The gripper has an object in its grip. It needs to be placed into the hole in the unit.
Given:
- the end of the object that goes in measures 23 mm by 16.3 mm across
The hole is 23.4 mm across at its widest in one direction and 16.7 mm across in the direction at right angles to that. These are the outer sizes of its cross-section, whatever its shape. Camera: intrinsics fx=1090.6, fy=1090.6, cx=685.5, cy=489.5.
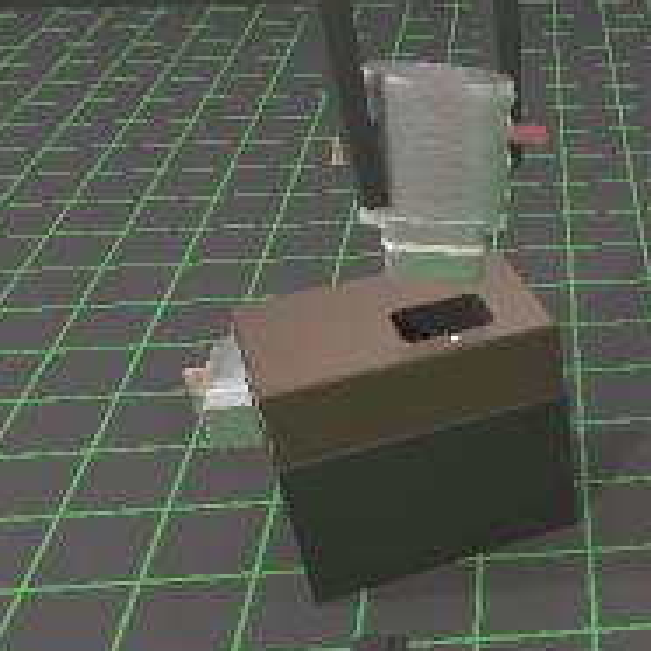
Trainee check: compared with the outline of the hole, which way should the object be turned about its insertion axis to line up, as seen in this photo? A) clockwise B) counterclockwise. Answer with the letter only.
B
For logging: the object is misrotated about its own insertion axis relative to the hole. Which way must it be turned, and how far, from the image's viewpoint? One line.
counterclockwise 14 degrees
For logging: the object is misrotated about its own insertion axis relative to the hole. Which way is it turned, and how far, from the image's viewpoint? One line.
clockwise 14 degrees
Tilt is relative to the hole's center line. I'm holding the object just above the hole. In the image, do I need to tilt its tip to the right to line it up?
Yes
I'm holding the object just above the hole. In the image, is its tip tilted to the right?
No
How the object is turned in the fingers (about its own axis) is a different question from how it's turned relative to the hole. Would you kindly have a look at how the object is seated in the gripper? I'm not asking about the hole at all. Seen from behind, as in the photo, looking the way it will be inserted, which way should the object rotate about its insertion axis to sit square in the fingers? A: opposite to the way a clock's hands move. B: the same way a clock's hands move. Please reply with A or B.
A
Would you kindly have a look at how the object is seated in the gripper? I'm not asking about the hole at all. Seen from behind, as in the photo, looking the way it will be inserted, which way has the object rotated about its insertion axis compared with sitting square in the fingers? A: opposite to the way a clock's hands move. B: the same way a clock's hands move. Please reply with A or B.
B
